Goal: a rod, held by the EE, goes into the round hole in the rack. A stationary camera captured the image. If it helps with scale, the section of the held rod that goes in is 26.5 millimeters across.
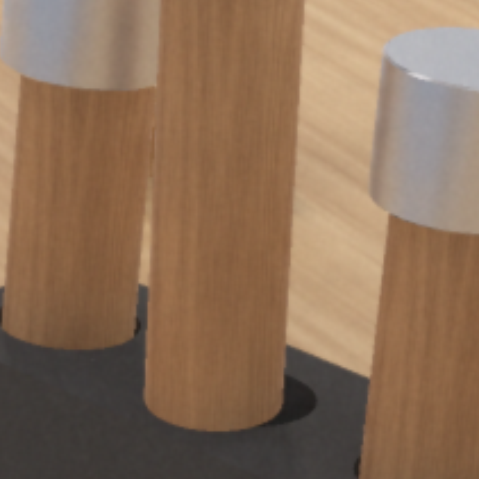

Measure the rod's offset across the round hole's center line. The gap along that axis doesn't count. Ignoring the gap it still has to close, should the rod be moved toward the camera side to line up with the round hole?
No
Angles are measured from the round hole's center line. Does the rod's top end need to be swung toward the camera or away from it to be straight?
The top end needs to be swung away from the camera.
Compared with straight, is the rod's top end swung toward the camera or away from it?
The top end is swung toward the camera.
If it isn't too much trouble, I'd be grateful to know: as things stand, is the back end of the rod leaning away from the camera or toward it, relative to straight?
Toward
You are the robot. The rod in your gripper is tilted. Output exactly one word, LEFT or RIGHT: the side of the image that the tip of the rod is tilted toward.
RIGHT
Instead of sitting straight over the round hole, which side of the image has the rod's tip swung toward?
Right
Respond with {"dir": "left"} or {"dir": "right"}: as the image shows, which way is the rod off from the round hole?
{"dir": "left"}
